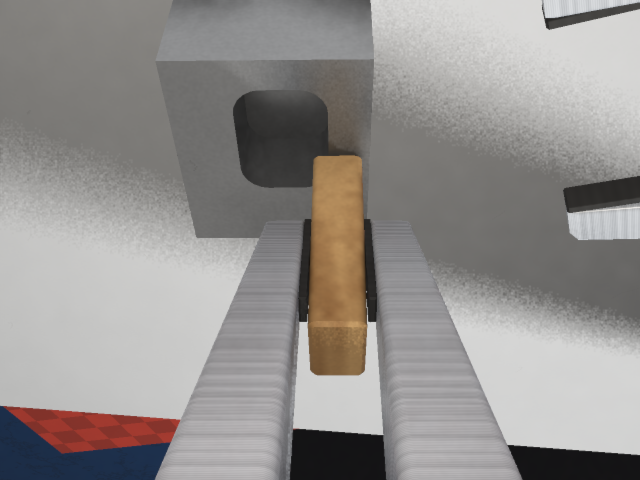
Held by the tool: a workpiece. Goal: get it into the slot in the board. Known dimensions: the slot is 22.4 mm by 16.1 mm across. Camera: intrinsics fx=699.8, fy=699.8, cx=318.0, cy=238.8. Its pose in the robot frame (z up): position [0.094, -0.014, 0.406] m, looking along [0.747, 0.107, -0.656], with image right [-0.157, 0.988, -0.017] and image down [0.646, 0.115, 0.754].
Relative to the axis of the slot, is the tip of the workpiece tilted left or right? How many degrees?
0°
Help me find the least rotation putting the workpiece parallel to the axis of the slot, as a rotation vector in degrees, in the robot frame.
[0, 0, 0]
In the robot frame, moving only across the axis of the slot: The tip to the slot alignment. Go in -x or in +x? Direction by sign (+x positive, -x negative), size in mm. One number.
-8
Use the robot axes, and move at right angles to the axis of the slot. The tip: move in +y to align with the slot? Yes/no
No
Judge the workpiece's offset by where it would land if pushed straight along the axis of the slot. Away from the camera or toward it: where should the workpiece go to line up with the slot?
Toward it
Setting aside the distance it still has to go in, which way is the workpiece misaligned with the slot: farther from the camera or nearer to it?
Farther
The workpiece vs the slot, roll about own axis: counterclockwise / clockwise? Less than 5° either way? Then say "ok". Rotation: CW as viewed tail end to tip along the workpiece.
ok
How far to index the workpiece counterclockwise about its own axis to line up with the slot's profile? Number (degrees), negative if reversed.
0
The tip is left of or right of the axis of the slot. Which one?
Right
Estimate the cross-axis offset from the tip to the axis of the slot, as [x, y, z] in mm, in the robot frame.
[-8.2, -11.3, 0.0]
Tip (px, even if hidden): [337, 183]
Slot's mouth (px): [282, 142]
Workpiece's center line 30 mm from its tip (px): [337, 317]
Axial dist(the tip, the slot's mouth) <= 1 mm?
Yes
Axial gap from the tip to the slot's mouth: 0 mm
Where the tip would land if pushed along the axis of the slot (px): [337, 183]
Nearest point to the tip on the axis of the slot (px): [282, 142]
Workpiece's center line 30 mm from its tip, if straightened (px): [337, 317]
